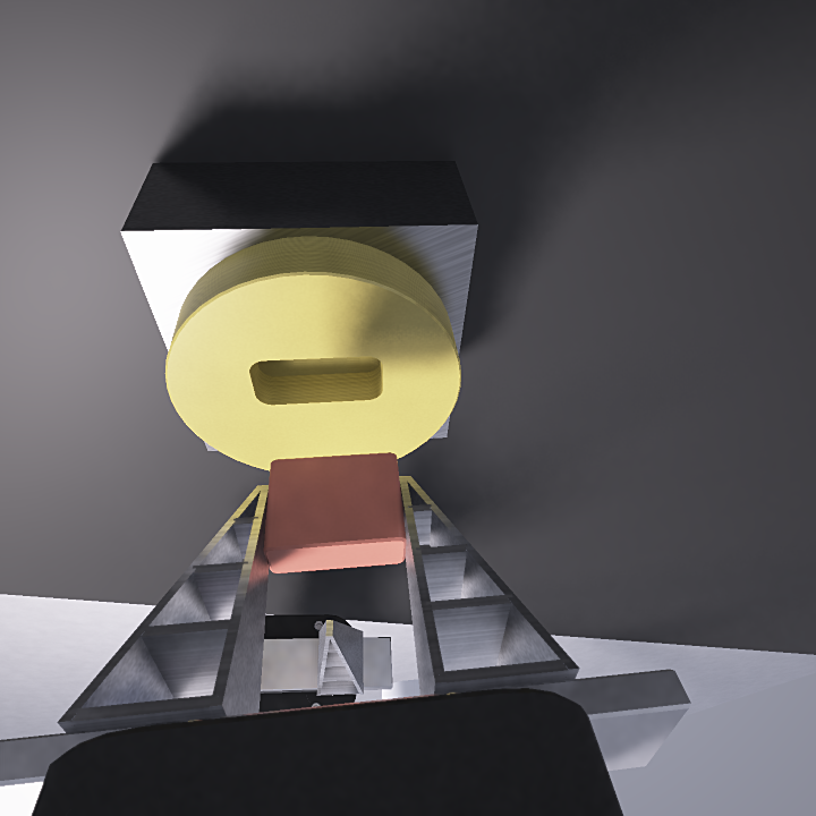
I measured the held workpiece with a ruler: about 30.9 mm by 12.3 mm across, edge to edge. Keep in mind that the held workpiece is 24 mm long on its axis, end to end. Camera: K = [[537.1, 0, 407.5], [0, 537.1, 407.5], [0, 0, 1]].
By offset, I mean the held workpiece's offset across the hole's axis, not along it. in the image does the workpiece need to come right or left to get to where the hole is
left
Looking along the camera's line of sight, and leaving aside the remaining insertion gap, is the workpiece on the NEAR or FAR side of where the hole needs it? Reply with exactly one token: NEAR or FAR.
FAR
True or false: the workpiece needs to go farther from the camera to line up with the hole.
False
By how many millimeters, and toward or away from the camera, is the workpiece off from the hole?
3.8 mm away from the camera.
